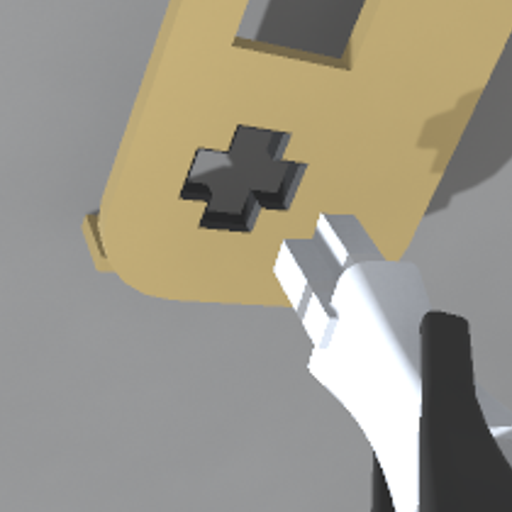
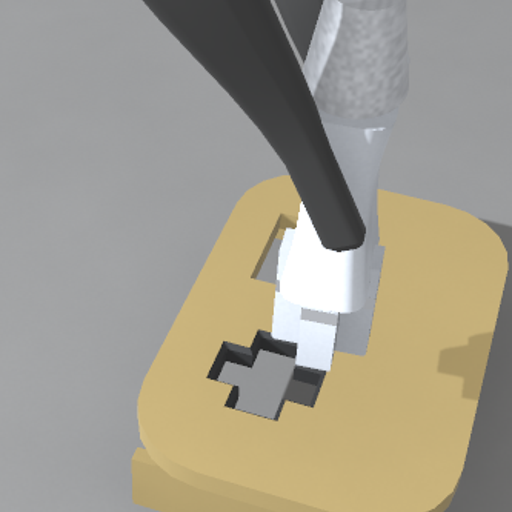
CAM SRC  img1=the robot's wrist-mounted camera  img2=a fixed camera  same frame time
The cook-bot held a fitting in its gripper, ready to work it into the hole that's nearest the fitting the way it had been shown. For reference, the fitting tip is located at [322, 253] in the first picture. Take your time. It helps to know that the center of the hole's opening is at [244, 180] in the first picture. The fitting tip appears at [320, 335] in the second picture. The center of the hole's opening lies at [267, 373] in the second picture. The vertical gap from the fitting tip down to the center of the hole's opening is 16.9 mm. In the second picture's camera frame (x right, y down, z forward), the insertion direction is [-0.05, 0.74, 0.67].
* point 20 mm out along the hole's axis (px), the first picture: [282, 246]
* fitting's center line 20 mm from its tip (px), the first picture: [368, 327]
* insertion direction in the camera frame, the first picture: [-0.44, -0.53, 0.72]
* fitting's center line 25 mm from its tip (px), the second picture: [334, 232]
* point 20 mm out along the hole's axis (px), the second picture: [274, 300]
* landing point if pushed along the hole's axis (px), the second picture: [312, 396]
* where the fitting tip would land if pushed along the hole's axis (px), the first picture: [288, 199]
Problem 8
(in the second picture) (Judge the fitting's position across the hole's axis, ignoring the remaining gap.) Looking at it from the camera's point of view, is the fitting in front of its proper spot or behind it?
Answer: front
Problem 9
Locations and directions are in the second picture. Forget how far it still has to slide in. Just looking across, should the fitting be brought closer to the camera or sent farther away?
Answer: farther away
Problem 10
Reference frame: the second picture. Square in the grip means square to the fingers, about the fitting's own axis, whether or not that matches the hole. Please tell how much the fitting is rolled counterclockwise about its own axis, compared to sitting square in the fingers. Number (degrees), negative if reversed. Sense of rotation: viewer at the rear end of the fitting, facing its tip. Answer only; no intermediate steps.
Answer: -1
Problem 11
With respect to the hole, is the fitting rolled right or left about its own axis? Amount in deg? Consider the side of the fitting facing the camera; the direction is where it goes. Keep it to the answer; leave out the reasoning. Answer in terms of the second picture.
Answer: 5° right
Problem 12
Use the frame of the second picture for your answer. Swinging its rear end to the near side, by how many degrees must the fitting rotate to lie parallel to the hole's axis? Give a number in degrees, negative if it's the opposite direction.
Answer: 0
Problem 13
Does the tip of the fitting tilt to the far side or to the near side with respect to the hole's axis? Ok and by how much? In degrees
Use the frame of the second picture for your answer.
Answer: 0°
